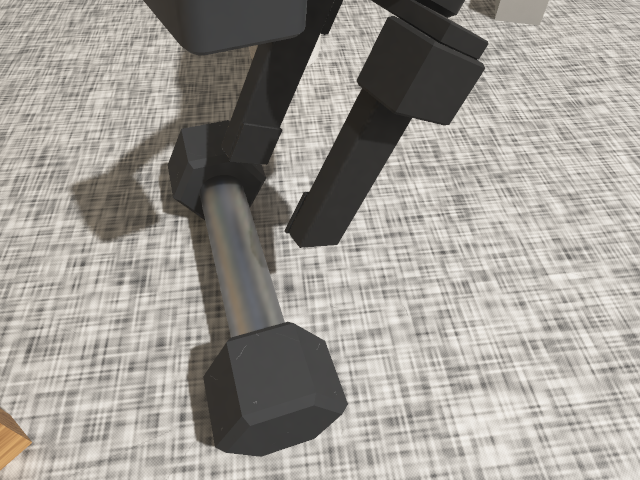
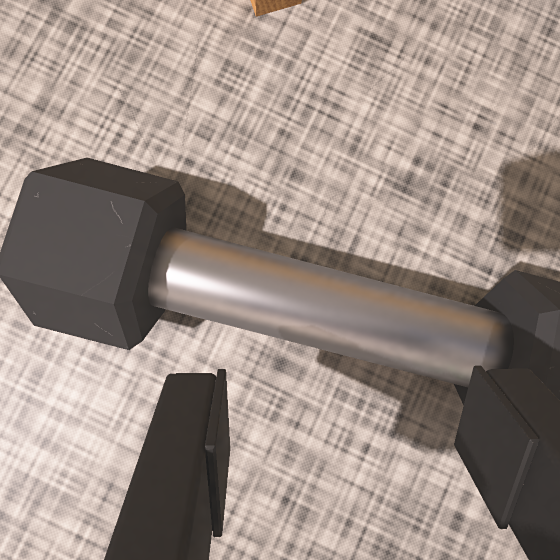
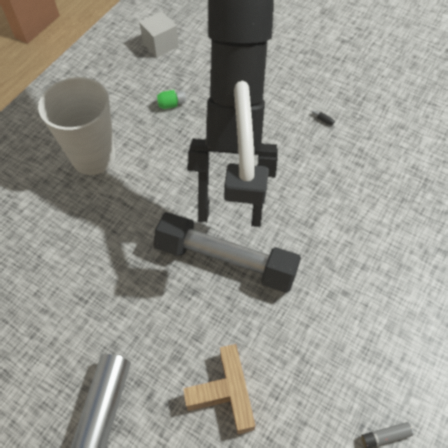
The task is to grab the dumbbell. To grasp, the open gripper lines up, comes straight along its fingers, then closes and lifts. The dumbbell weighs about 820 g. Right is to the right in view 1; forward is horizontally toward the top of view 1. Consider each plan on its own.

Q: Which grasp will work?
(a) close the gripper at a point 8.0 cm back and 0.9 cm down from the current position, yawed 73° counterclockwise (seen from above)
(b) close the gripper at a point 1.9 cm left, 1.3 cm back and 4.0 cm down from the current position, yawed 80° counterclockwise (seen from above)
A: (b)

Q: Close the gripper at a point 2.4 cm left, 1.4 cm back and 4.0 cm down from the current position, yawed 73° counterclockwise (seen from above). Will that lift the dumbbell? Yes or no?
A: Yes

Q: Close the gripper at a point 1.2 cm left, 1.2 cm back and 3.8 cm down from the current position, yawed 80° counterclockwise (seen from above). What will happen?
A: It's held firmly, and lifts cleanly.

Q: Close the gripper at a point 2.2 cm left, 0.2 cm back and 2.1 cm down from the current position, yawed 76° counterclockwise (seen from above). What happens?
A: It slips out of the fingers as they lift.

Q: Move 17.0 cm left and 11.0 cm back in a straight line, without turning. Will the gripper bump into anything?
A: No

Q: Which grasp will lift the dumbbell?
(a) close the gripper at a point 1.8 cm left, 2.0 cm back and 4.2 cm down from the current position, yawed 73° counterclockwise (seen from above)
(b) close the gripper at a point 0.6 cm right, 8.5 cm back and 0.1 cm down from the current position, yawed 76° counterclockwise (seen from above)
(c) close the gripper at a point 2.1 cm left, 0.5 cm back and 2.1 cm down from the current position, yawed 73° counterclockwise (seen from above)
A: (a)

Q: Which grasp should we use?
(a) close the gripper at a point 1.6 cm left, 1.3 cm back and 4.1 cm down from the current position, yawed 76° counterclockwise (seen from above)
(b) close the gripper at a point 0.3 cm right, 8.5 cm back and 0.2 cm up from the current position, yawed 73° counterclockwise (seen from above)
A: (a)

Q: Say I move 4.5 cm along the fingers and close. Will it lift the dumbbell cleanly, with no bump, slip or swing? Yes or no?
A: No

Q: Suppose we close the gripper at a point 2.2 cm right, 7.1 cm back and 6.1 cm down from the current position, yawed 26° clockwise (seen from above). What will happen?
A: A finger hits the table on the way in.

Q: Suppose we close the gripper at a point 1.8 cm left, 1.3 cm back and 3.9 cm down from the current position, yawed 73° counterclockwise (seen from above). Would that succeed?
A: Yes.
